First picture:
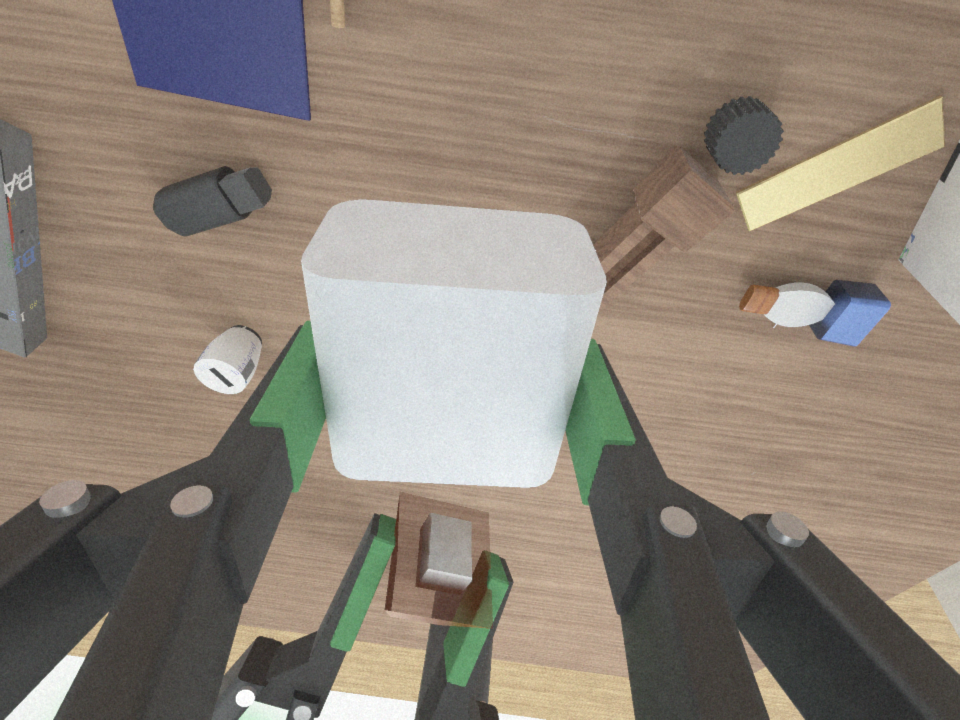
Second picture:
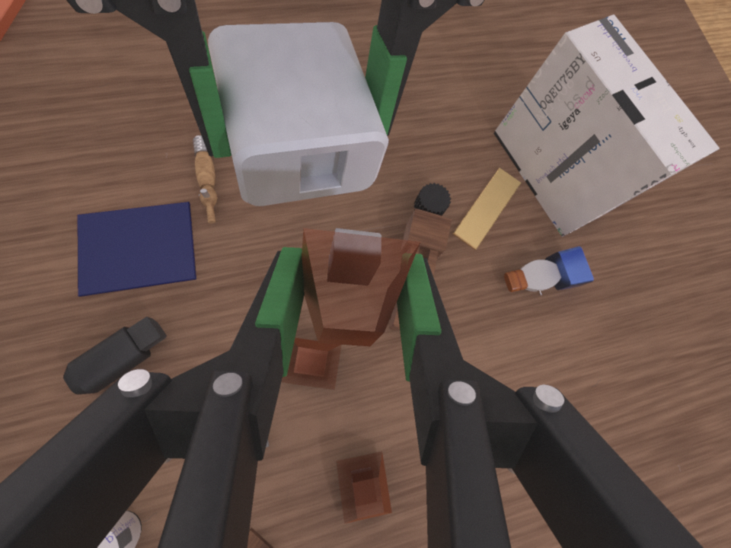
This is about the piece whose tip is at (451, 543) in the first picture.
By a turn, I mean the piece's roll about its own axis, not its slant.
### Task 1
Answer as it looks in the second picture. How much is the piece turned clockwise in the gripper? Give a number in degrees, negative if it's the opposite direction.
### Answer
7.7

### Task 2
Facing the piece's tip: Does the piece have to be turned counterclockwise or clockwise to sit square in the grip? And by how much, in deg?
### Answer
clockwise, 7.7°

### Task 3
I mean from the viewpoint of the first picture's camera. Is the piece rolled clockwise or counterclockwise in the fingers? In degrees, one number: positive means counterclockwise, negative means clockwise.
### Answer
7.7

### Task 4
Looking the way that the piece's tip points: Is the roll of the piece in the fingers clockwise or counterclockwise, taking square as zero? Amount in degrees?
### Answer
clockwise, 7.7°
